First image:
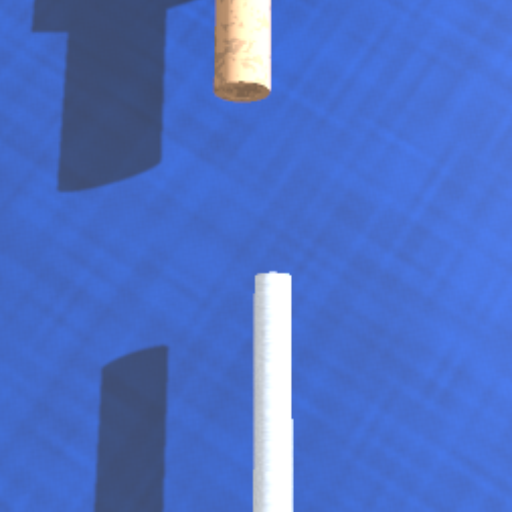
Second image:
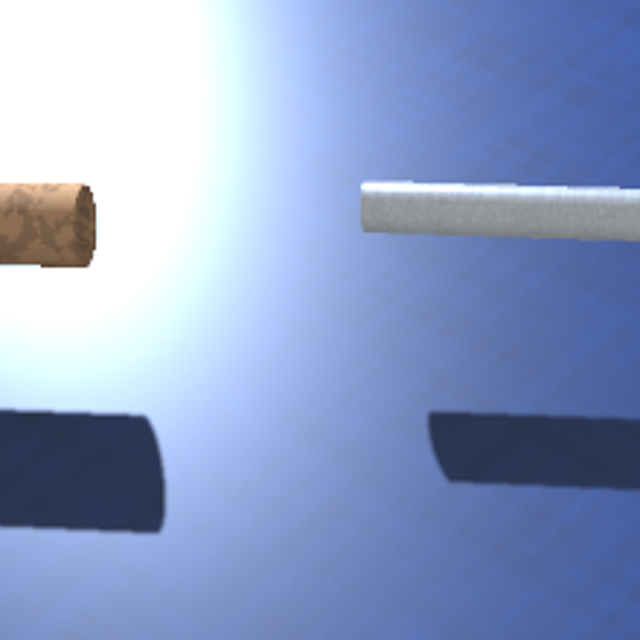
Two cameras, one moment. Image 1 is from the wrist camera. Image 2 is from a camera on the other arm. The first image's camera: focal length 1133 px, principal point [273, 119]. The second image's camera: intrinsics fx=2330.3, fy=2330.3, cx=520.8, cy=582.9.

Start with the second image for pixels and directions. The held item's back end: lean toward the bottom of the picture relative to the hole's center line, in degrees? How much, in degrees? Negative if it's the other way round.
0
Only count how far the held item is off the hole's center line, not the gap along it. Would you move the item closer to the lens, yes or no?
Yes
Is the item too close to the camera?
No.
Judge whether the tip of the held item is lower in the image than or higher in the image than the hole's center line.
higher
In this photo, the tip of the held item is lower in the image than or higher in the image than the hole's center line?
higher
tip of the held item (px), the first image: [272, 276]
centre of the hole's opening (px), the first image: [241, 92]
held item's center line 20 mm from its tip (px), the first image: [272, 390]
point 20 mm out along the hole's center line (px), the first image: [240, 193]
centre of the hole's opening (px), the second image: [85, 226]
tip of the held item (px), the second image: [364, 207]
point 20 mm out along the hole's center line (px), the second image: [238, 230]
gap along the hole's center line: 35.5 mm
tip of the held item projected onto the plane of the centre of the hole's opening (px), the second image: [96, 199]
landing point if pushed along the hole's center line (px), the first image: [272, 92]
